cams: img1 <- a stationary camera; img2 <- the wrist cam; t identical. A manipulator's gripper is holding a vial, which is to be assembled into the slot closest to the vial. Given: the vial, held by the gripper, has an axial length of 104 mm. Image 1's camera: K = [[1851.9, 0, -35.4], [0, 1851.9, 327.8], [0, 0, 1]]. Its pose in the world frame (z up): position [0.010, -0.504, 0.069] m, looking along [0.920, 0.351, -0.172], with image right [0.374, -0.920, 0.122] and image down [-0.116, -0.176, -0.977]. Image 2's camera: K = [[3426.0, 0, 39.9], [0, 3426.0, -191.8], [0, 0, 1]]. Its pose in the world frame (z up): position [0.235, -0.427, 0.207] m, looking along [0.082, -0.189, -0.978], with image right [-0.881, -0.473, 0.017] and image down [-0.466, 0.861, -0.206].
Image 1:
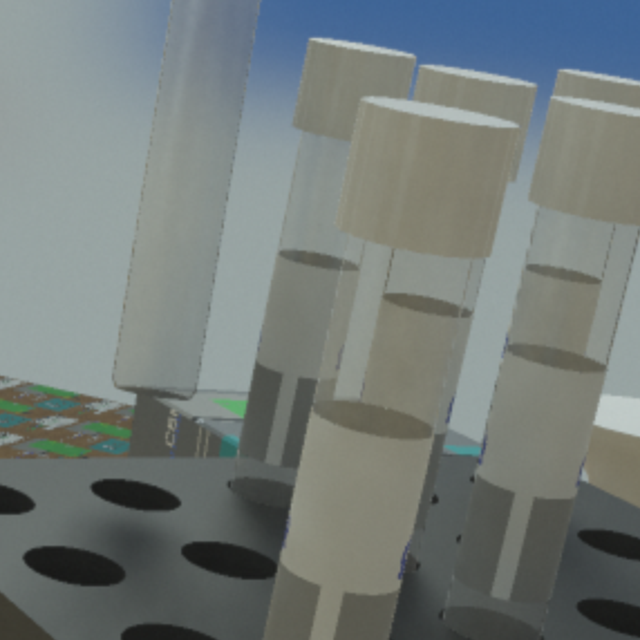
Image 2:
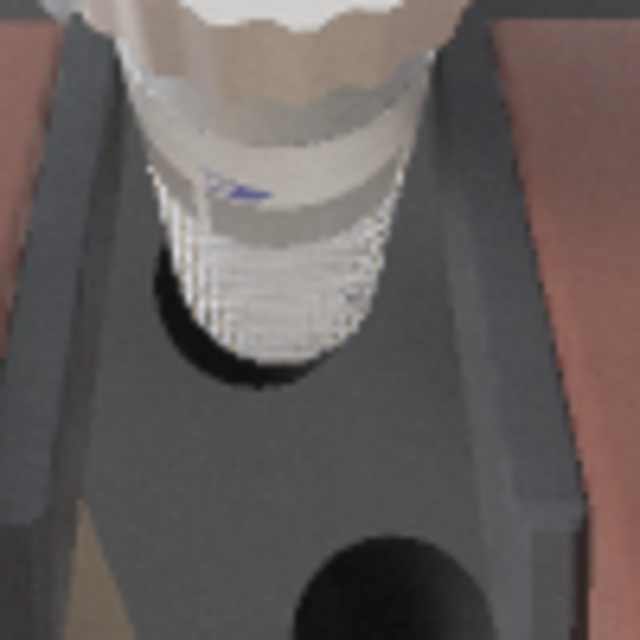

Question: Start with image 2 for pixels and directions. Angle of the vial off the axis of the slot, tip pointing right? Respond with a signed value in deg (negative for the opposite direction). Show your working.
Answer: Tip at (278, 264)
50 mm back along its center line: (277, 116)
If it were straight, that would be at (476, 132)
The difference has a component of 195.7 px left
At about 25.53 px/mm, that's 195.7 / 25.53 = 7.7 mm
Its tail end leans asin(7.7 / 50) = 9° that way, so its tip points right
So: 9

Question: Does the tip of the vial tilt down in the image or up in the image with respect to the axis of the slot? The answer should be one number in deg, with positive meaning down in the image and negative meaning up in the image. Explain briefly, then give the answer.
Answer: Tip at (278, 264)
50 mm back along its center line: (277, 116)
If it were straight, that would be at (476, 132)
The difference has a component of 15.4 px up in the image
At about 25.69 px/mm, that's 15.4 / 25.69 = 0.6 mm
Its tail end leans asin(0.6 / 50) = 1° that way, so its tip points down in the image
So: 1
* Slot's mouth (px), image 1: (135, 494)
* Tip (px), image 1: (152, 392)
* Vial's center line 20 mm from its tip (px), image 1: (178, 231)
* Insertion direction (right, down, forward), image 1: [-0.15, 0.96, 0.24]
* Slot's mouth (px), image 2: (254, 286)
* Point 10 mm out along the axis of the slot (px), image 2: (282, 268)
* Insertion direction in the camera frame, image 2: [-0.09, 0.23, 0.97]
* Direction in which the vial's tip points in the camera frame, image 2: [0.07, 0.24, 0.97]
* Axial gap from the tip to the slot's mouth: 13.1 mm
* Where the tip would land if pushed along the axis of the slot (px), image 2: (242, 287)
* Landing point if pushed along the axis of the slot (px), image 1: (134, 493)

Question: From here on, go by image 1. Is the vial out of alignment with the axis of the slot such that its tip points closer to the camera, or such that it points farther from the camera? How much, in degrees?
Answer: 9° closer

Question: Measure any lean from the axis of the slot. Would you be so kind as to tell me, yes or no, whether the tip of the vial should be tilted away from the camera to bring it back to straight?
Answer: Yes
